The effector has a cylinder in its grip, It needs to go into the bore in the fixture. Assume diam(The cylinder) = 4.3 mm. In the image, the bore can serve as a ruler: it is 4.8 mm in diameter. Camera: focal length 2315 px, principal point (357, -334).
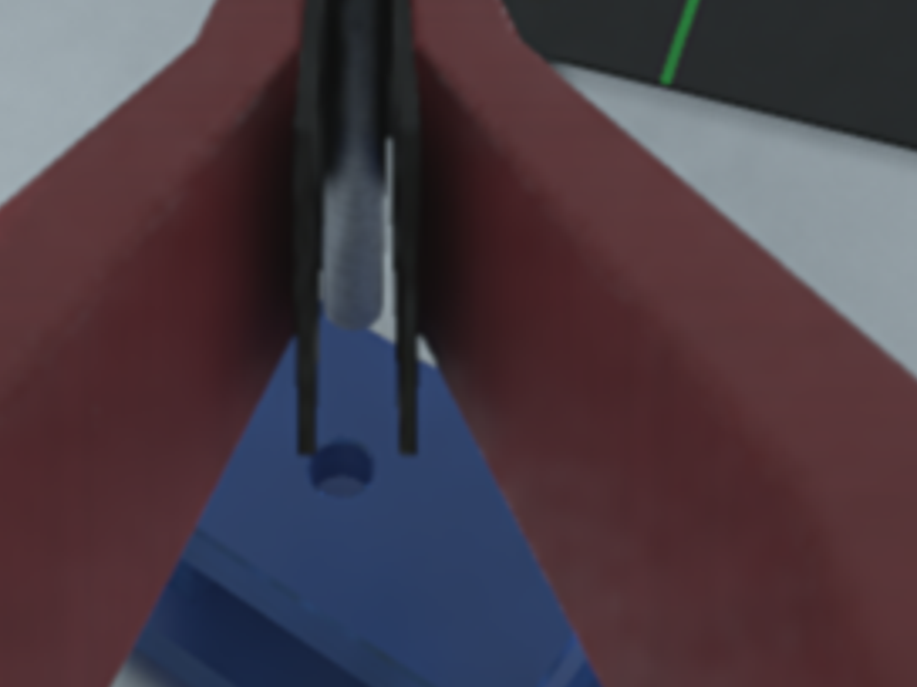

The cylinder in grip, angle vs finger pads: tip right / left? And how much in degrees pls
1° left
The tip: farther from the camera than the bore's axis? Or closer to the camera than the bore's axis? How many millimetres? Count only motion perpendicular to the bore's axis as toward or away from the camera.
3 mm farther
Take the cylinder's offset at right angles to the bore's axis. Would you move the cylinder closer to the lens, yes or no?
Yes
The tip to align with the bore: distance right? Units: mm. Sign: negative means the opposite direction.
-1
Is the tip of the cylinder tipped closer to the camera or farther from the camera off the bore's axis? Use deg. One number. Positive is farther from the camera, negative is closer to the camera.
3
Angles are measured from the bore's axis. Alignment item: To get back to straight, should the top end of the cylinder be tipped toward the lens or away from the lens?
The top end should be tipped 3° away from the lens.
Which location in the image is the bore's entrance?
(340, 466)
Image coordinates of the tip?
(353, 309)
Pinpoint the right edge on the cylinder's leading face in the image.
(383, 309)
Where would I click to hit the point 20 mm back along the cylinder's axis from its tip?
(356, 125)
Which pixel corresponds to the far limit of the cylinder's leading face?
(353, 284)
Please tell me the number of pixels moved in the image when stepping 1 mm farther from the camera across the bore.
11.5
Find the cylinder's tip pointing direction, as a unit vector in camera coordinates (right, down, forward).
[-0.01, 0.79, 0.62]
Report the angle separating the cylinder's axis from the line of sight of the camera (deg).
36
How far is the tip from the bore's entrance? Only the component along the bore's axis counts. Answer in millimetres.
15 mm
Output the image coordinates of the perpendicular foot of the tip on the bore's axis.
(340, 337)
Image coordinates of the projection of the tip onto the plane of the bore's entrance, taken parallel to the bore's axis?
(353, 438)
